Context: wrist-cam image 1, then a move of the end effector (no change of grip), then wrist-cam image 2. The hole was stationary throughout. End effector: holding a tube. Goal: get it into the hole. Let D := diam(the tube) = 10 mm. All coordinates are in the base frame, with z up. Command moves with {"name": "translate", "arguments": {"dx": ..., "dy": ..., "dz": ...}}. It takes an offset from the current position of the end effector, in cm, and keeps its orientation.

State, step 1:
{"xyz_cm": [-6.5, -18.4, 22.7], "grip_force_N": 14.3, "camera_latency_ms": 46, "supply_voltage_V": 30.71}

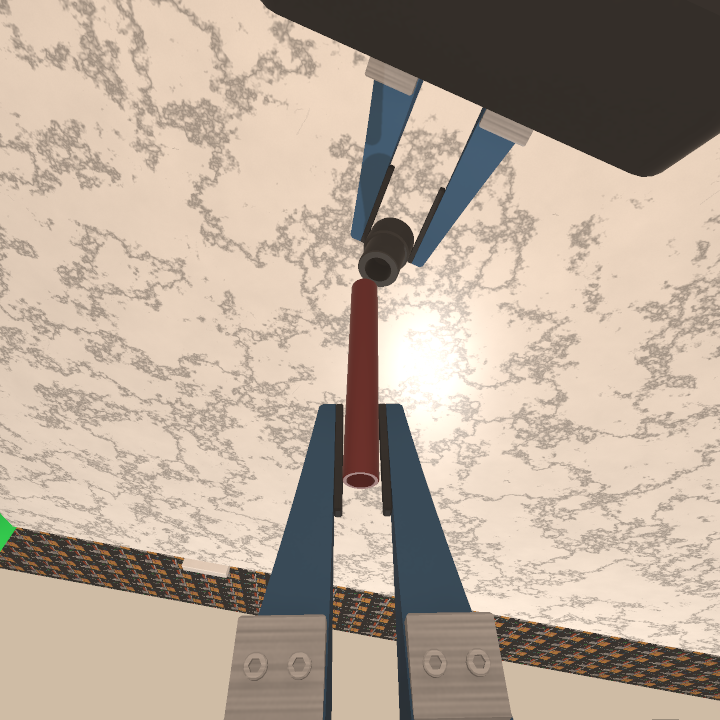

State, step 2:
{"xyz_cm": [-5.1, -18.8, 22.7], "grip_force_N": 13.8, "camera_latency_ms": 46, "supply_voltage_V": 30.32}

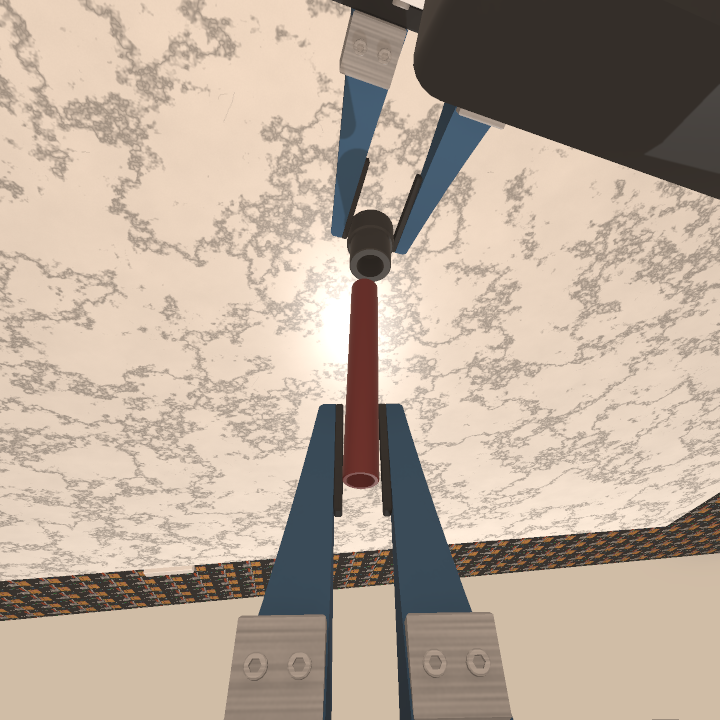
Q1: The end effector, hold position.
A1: {"name": "translate", "arguments": {"dx": 0.0, "dy": 0.0, "dz": 0.0}}

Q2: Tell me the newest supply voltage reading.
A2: 30.32 V
